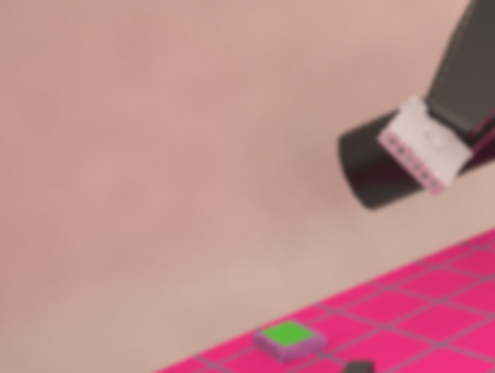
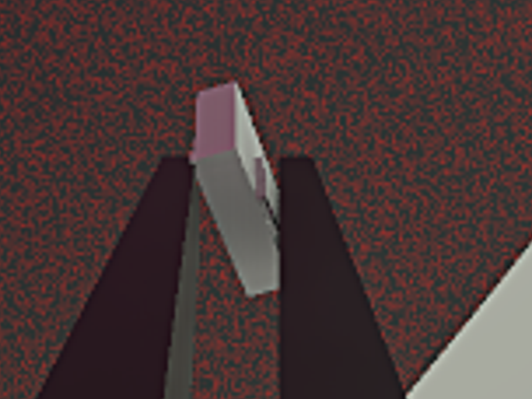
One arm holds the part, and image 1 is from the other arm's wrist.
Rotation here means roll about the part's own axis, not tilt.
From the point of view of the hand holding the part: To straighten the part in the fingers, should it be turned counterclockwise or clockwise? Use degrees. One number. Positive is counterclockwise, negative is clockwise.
-18
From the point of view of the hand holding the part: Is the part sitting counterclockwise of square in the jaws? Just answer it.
Yes
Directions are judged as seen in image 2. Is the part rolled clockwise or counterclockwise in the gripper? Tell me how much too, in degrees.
18° counterclockwise
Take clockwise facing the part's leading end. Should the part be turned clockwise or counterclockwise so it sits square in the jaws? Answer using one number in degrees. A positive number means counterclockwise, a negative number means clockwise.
18
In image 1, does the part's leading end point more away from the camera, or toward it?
Toward
